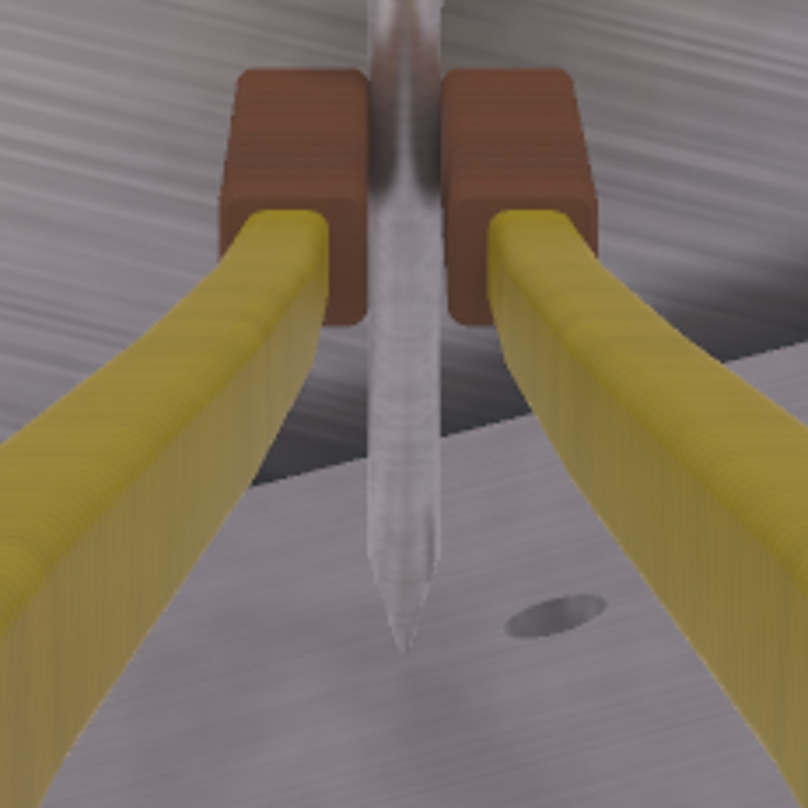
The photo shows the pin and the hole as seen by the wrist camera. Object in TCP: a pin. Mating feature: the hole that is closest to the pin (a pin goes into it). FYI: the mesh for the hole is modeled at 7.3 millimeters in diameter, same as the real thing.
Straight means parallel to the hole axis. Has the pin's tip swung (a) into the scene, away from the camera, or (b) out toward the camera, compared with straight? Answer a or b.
a
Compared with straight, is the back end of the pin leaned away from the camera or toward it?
Toward the camera
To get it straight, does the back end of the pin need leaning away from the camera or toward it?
Away from the camera
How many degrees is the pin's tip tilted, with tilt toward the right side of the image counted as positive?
-14°
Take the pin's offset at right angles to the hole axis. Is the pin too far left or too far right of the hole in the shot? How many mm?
Left, 10 mm
